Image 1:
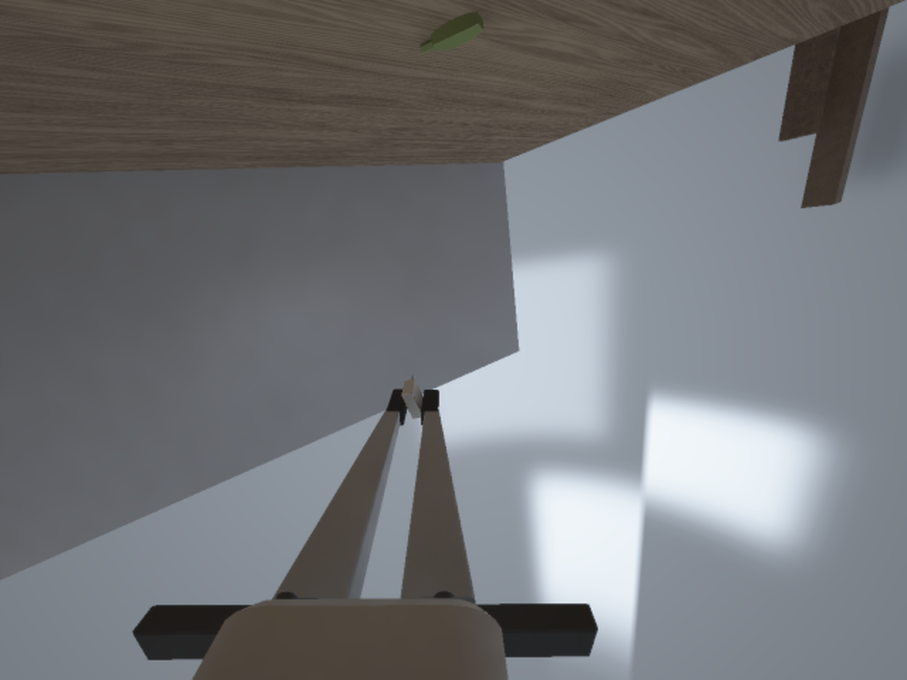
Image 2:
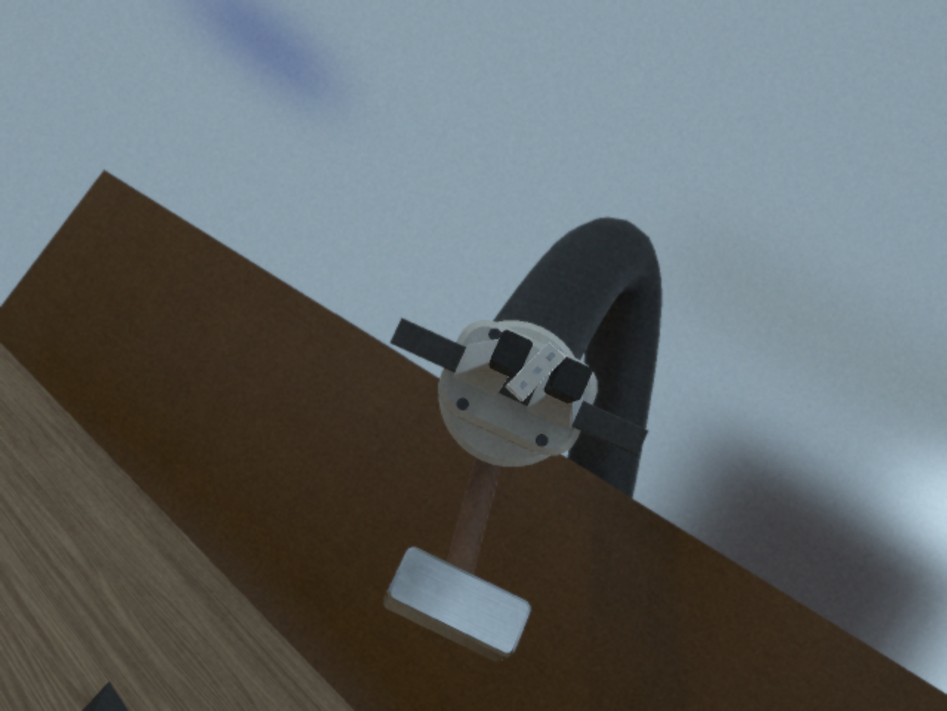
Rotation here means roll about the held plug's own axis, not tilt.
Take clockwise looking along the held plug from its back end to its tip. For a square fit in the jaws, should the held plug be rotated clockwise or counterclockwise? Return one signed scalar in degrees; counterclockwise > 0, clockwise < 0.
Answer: -19.6
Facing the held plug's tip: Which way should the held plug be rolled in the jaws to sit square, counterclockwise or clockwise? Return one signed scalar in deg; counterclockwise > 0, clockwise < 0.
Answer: 19.6
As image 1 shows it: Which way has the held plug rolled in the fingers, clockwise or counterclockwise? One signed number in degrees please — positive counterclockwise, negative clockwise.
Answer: 19.6
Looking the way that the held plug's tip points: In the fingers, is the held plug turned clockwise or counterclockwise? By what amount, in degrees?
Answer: counterclockwise, 19.6°
